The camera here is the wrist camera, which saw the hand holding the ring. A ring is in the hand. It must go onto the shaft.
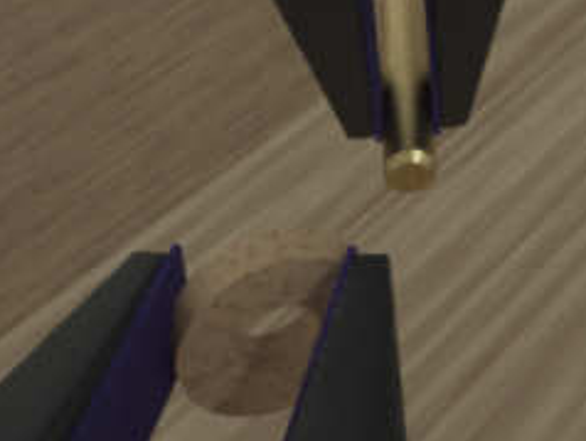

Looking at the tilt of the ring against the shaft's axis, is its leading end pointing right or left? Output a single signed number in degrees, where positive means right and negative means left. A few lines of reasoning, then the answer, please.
Leading end at (269, 303)
10 mm back along its center line: (291, 378)
If it were straight, that would be at (261, 383)
The difference has a component of 30.4 px right
At about 11.02 px/mm, that's 30.4 / 11.02 = 2.8 mm
Its tail end leans asin(2.8 / 10) = 16° that way, so its leading end points left
Final answer: -16
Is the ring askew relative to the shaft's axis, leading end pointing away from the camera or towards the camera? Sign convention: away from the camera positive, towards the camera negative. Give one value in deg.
0
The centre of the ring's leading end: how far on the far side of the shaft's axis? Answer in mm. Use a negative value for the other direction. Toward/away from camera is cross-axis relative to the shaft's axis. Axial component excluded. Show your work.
Leading end at (269, 303), shaft at (410, 177)
Gap along the axis ≈ 25.4 mm
Pushed straight on, it lands at (285, 144)
Its miss has a component of 37.1 px towards the camera
Scale that way ≈ 6.68 px/mm
Offset = 37.1 / 6.68 = 5.6 mm
Final answer: -5.6
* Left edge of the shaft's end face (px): (391, 177)
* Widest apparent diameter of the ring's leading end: 207 px
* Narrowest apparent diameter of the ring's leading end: 136 px
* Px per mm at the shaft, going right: 8.2
